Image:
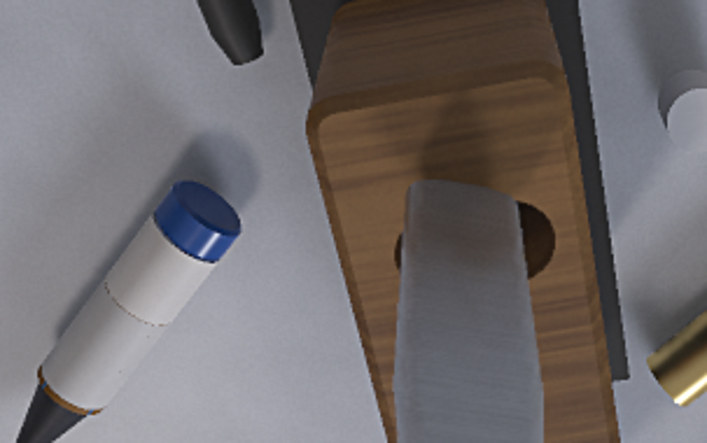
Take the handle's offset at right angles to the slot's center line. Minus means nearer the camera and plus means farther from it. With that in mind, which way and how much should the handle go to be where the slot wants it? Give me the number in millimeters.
+8.6 mm

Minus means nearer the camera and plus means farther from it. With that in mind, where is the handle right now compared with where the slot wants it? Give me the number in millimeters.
-8.6 mm

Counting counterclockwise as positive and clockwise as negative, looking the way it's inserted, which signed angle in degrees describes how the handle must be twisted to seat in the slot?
20.5°

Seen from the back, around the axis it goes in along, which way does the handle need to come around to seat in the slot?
Counterclockwise

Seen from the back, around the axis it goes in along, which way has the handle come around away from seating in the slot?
Clockwise

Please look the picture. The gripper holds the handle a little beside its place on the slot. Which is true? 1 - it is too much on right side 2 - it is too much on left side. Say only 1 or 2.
2
